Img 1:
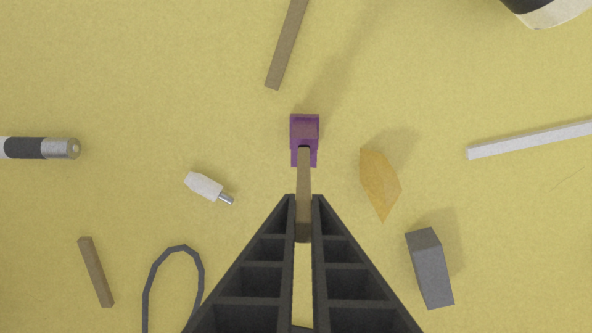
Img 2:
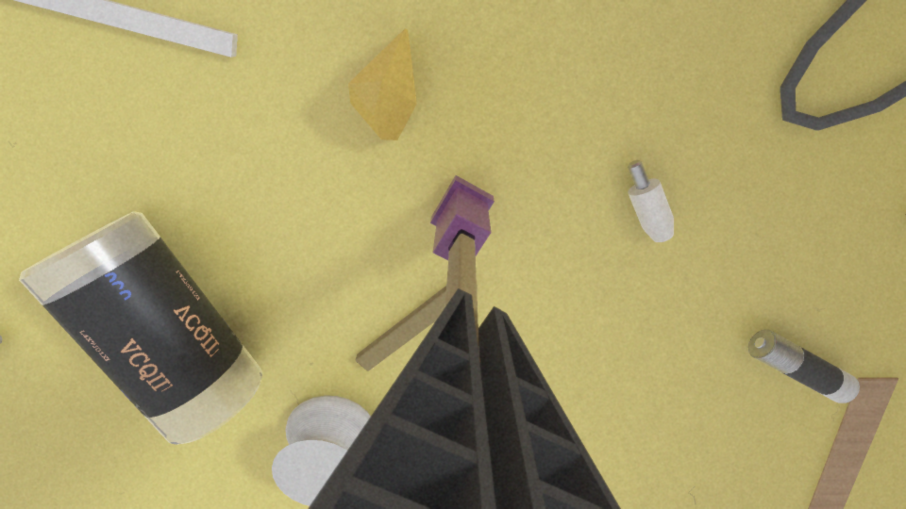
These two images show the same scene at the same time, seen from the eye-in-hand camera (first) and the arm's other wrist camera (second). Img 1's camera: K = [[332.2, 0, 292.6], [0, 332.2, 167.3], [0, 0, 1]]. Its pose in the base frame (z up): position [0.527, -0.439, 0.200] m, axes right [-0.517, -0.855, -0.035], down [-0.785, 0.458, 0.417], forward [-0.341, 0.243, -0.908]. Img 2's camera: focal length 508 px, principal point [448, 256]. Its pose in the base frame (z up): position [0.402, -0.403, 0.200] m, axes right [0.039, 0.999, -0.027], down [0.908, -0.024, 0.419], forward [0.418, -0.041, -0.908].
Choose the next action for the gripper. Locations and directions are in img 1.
It's lined up and straight, so guide it straight in.
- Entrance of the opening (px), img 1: [303, 153]
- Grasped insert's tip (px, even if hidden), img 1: [303, 155]
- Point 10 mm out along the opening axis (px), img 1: [303, 160]
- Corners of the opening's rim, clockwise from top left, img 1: [297, 144], [310, 144], [309, 161], [297, 161]
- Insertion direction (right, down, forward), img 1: [0.03, -0.42, 0.91]
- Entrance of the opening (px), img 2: [461, 243]
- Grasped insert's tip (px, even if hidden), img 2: [461, 246]
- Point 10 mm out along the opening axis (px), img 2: [461, 255]
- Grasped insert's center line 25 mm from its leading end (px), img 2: [461, 280]
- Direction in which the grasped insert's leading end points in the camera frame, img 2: [0.03, -0.42, 0.91]
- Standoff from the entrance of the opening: 2.7 mm
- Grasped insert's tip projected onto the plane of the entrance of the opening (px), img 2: [461, 243]
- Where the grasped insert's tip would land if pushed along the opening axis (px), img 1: [303, 153]
